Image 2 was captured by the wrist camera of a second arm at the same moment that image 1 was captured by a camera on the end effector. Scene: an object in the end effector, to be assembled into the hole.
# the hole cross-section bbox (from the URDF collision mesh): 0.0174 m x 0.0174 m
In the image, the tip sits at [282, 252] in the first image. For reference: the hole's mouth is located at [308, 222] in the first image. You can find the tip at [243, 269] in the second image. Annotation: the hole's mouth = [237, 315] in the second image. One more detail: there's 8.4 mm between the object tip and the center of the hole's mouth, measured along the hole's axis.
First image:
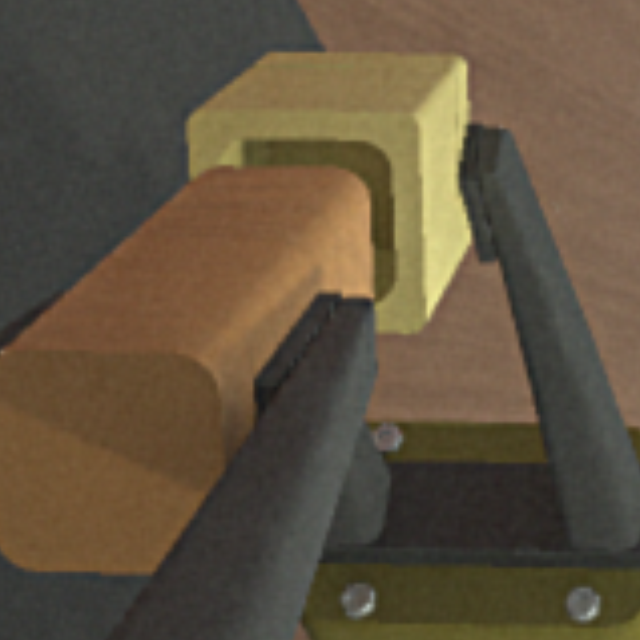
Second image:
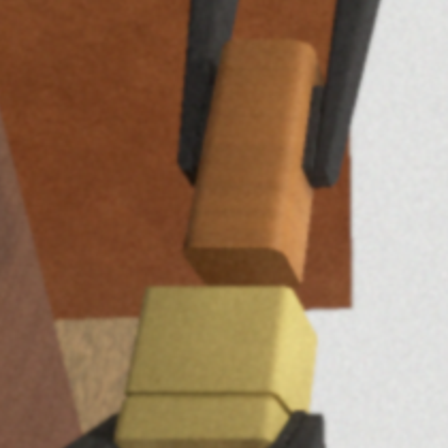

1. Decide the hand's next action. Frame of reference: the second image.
It's lined up and straight, so push it straight in.

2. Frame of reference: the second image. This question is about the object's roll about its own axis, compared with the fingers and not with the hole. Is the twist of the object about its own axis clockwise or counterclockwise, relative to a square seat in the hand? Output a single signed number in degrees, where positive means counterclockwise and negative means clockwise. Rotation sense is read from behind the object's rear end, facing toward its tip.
0

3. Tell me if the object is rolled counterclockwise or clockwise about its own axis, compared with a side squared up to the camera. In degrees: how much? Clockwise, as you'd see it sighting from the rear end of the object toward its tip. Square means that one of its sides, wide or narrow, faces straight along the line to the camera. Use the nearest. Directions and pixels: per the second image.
clockwise, 19 deg

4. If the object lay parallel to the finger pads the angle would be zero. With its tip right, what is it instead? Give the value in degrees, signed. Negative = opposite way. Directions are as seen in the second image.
0
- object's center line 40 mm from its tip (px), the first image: [121, 444]
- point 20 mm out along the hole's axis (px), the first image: [244, 297]
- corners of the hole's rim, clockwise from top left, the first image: [216, 137], [391, 140], [397, 306], [226, 303]
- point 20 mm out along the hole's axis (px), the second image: [253, 210]
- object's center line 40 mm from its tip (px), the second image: [273, 81]
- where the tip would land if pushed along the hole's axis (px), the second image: [236, 315]
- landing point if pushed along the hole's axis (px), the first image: [307, 223]

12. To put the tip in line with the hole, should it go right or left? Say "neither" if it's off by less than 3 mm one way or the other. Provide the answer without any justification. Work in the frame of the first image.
neither
